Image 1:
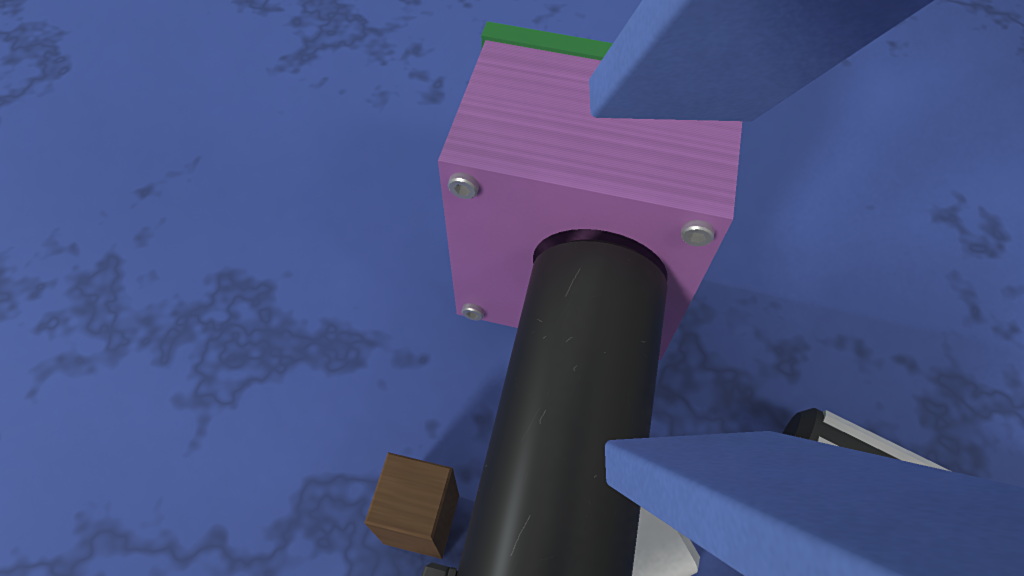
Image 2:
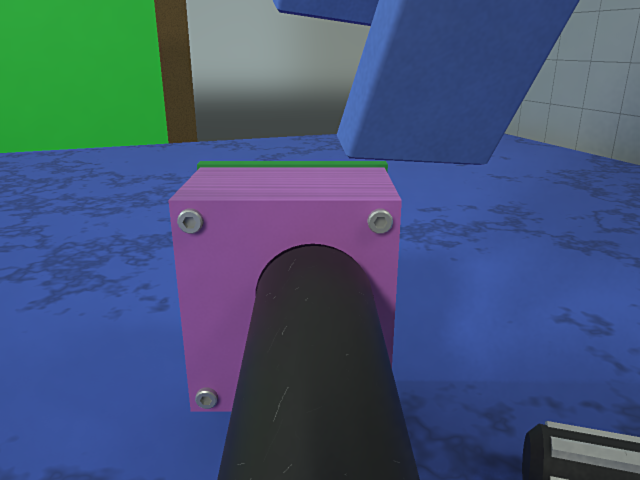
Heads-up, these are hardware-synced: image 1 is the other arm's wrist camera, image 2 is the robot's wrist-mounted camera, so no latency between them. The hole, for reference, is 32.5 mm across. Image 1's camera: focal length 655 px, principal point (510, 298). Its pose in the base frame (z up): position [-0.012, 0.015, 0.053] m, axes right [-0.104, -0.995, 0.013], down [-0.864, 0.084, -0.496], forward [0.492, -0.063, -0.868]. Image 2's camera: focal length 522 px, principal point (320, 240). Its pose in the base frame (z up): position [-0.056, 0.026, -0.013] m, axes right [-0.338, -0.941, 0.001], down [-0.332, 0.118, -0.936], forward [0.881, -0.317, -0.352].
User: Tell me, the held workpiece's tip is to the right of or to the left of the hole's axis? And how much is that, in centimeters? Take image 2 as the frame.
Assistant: 0.0 cm
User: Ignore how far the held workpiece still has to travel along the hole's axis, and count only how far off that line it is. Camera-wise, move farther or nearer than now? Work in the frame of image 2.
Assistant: Farther
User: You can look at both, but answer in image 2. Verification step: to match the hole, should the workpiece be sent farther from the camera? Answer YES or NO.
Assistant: YES
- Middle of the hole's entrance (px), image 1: (598, 270)
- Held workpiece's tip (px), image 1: (599, 274)
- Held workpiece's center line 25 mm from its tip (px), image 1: (582, 369)
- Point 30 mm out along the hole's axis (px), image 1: (574, 384)
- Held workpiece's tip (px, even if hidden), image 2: (314, 296)
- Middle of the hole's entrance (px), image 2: (313, 297)
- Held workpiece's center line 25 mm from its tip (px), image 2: (315, 345)
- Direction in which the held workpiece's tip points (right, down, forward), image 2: [-0.02, -0.36, 0.93]
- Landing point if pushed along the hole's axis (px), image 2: (314, 294)
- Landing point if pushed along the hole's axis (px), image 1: (600, 268)
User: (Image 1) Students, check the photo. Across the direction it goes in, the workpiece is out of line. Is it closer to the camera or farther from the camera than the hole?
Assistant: Closer
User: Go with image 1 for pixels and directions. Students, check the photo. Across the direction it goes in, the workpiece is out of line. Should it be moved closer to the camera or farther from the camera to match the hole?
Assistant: Farther
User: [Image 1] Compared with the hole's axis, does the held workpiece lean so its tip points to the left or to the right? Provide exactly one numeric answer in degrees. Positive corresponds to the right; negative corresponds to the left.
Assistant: -1
